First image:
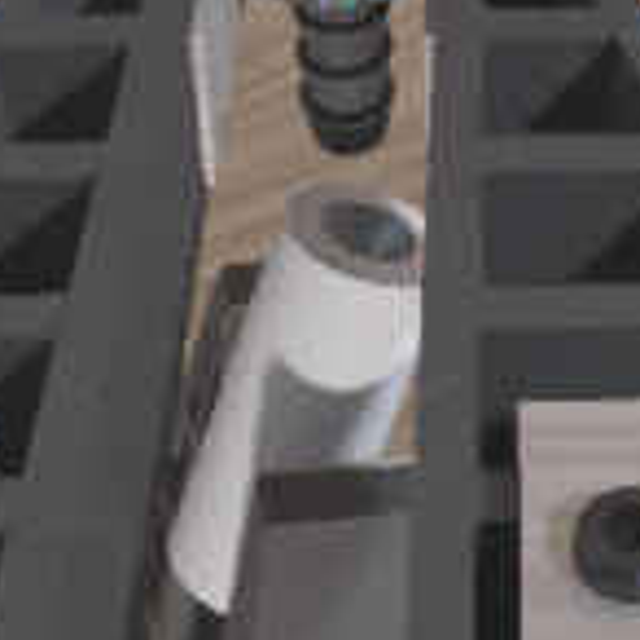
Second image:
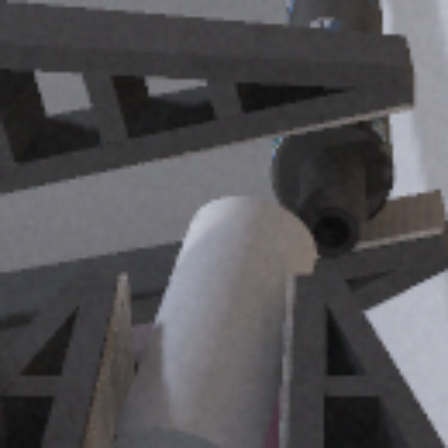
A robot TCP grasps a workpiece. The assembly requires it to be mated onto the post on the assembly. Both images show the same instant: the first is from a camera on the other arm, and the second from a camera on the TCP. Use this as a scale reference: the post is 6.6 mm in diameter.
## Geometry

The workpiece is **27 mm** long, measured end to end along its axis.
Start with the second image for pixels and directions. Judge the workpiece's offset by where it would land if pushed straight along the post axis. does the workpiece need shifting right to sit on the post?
yes
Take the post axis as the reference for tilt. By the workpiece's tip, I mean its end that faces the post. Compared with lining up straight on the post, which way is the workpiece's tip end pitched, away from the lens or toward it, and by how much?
Toward the lens, 24°
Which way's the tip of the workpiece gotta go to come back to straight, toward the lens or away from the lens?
Away
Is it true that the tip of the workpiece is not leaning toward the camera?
No
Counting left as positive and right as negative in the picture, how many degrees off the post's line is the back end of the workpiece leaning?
9°
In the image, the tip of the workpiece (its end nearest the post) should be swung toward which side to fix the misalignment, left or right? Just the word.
left
